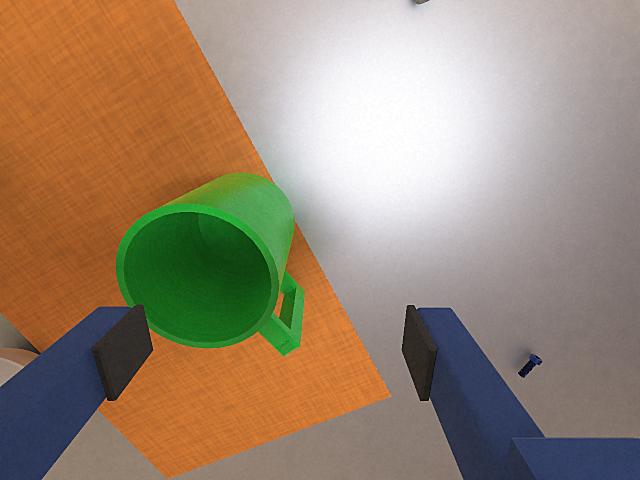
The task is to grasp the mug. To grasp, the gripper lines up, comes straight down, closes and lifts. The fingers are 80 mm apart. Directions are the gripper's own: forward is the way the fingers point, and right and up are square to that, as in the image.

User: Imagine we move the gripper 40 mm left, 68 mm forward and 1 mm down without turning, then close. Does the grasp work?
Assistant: Yes.

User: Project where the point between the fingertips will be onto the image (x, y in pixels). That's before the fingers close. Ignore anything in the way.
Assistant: (216, 250)

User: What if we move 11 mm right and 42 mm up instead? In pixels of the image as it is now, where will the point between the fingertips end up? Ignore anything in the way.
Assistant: (310, 197)

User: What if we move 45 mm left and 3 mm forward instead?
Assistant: (139, 322)

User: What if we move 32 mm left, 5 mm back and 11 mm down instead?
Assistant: (173, 367)

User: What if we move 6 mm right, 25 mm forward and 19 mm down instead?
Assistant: (302, 329)

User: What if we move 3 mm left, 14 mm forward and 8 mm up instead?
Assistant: (270, 284)

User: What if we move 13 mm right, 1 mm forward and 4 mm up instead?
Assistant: (318, 315)

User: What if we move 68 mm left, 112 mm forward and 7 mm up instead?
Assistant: (194, 212)

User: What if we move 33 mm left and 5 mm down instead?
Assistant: (173, 341)
